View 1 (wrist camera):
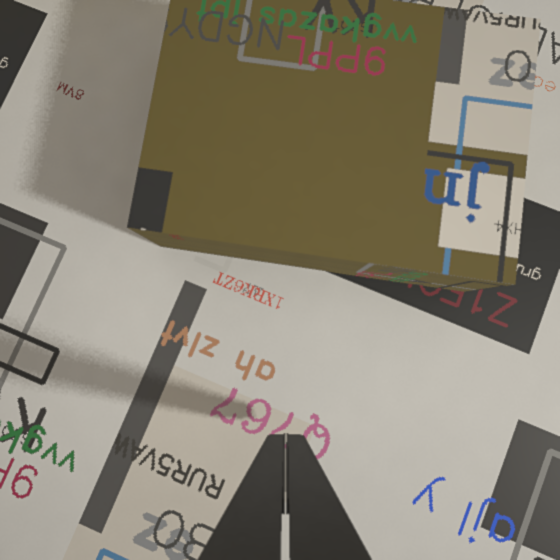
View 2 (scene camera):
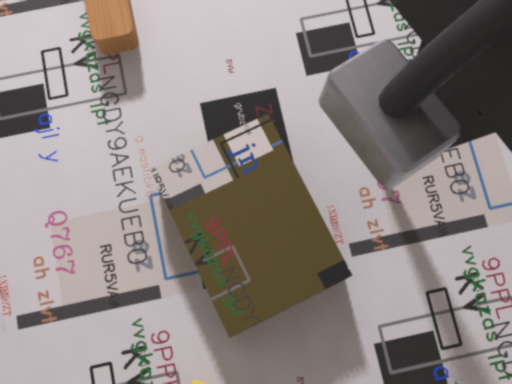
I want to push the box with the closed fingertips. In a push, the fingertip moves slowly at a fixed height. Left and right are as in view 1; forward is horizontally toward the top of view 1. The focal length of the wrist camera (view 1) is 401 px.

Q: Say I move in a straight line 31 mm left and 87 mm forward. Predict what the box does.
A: It slides, and turns clockwise by about 25° (seen from above).

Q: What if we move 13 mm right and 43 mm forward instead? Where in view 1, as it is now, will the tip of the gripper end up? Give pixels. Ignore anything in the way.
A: (325, 299)
